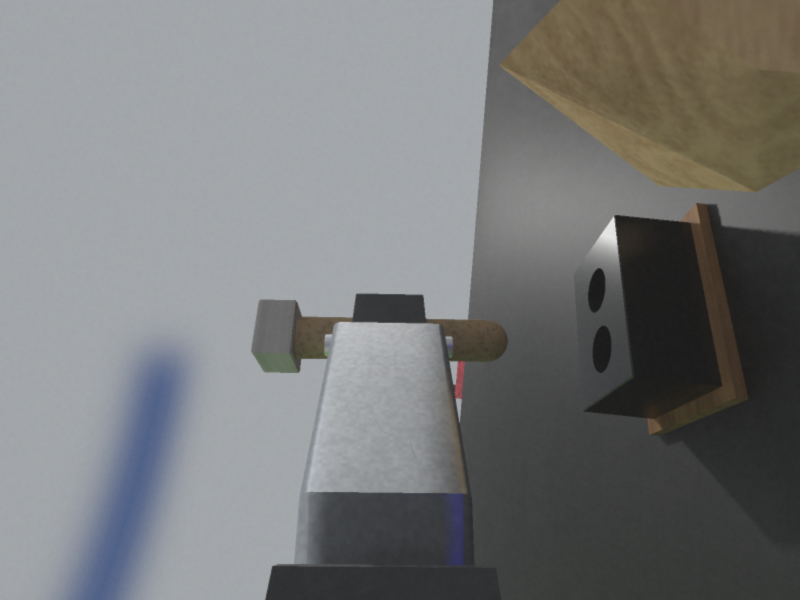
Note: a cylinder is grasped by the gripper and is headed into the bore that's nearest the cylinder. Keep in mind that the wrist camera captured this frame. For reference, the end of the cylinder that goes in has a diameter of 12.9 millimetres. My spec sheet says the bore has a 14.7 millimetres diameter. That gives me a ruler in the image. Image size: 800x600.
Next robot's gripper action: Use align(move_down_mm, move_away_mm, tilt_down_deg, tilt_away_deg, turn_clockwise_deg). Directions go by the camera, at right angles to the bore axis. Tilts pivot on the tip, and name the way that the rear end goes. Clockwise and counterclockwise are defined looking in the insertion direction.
align(-0.6, 0.7, -5, 2, 0)
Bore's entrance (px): [601, 349]
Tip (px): [506, 341]
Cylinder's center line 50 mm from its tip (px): [344, 338]
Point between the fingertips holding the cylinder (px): [389, 330]
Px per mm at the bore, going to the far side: 1.3
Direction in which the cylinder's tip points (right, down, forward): [1.00, 0.02, 0.02]

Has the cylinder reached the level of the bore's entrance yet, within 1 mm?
No
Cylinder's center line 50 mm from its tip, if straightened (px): [345, 324]
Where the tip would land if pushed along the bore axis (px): [602, 351]
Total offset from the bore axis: 0.9 mm
